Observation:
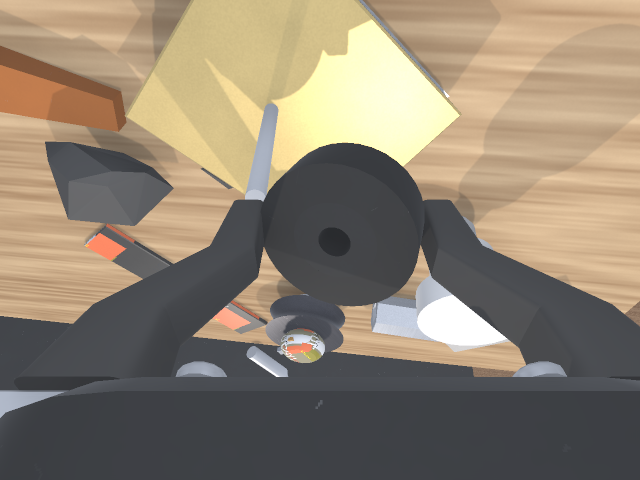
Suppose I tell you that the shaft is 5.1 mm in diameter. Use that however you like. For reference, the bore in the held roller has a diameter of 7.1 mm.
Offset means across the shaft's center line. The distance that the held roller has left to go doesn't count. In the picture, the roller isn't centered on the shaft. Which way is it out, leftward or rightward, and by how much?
Rightward, 23.0 mm
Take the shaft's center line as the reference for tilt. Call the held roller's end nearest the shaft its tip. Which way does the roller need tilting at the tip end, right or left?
Left
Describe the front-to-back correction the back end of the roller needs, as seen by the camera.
Leaning away from the camera
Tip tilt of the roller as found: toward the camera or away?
As found, the tip is tilted 6° away from the camera.
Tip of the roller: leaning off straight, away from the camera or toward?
Away
